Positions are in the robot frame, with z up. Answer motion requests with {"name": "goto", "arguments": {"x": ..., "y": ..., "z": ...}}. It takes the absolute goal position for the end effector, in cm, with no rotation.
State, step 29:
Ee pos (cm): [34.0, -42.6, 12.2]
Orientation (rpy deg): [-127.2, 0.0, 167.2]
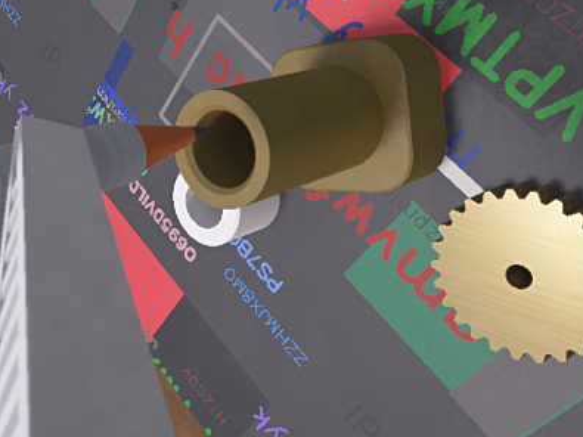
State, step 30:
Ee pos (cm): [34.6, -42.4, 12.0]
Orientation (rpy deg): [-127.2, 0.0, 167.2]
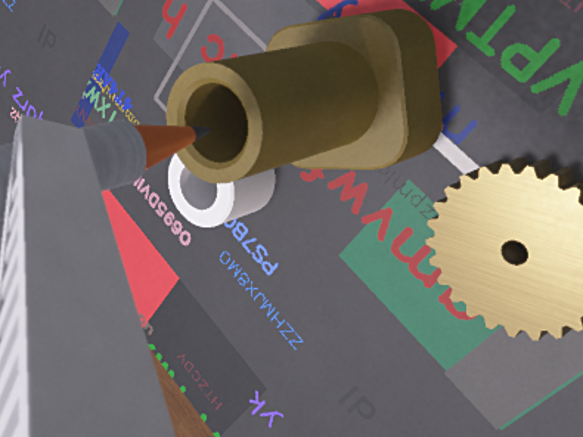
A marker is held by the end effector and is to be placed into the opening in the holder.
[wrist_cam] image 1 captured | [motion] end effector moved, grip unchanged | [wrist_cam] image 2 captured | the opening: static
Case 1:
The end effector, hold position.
{"name": "goto", "arguments": {"x": 34.6, "y": -42.4, "z": 12.0}}
